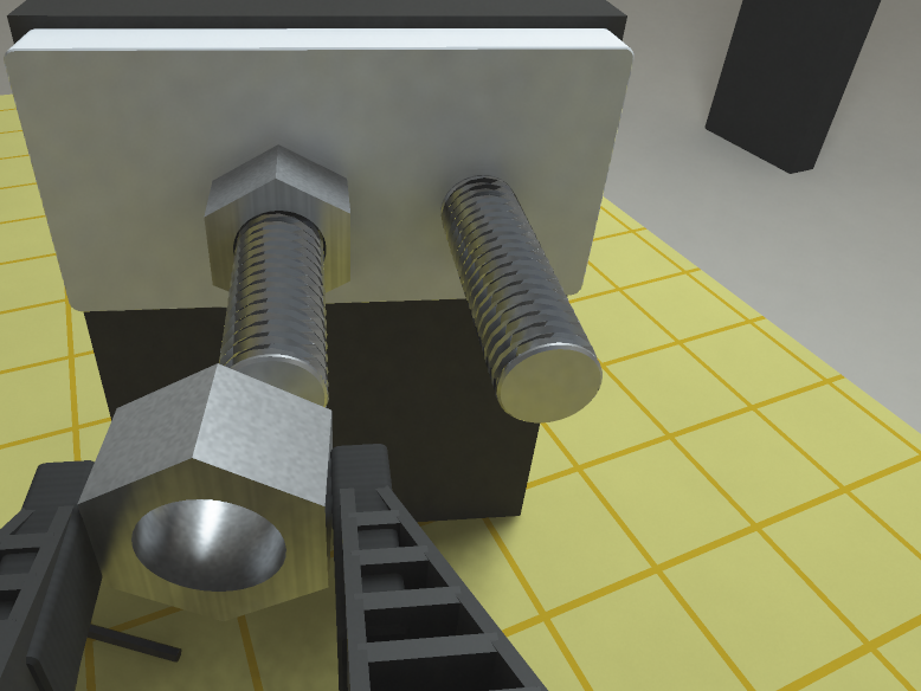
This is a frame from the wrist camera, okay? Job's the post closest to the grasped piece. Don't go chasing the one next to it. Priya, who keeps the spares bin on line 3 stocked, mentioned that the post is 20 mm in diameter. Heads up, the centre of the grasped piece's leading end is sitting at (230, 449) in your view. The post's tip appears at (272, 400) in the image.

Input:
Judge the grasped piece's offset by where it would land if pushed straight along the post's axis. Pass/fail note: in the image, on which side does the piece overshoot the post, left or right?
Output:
Left

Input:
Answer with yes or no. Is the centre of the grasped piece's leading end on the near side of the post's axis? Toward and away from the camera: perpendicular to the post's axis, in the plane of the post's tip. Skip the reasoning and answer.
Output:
Yes

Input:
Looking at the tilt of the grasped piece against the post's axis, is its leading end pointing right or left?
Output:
Right

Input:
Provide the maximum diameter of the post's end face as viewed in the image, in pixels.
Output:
106 px

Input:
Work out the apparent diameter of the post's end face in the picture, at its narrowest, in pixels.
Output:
75 px

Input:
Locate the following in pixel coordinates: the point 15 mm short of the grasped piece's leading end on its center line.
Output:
(212, 535)

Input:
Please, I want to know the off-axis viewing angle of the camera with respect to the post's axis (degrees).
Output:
45.7°

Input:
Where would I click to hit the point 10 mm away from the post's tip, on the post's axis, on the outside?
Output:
(269, 445)

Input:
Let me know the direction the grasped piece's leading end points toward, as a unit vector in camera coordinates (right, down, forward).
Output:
[0.00, -0.55, 0.84]

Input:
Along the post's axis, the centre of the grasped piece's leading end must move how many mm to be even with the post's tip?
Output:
11.6 mm

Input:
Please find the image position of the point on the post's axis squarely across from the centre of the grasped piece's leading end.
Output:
(269, 453)

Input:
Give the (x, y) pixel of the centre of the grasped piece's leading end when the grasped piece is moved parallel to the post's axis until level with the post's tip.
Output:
(236, 395)
